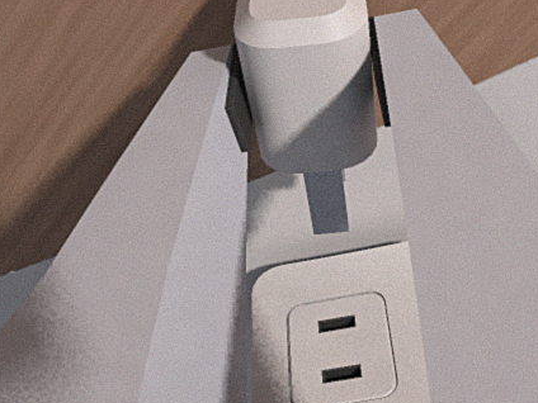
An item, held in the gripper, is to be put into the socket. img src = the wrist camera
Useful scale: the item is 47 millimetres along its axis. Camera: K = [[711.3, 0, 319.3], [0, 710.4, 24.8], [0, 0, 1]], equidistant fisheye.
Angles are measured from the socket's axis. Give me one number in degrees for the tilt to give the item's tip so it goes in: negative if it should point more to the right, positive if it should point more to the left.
-6°
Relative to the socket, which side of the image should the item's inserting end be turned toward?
Right
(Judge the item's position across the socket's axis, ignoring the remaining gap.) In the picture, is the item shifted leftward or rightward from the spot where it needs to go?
It's shifted rightward.
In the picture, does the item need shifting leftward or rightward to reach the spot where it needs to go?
It needs shifting leftward.
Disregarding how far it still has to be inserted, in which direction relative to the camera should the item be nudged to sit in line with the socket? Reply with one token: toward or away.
toward
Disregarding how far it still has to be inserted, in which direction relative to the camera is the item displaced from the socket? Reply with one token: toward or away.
away
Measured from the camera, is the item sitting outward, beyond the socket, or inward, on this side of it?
Outward
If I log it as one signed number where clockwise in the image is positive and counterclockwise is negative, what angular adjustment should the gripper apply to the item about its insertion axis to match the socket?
-2°
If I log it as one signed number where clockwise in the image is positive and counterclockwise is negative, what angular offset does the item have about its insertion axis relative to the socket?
2°
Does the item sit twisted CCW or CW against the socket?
It sits twisted 2° CW.
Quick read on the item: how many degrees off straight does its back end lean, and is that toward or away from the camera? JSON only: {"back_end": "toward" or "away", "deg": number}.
{"back_end": "toward", "deg": 2}
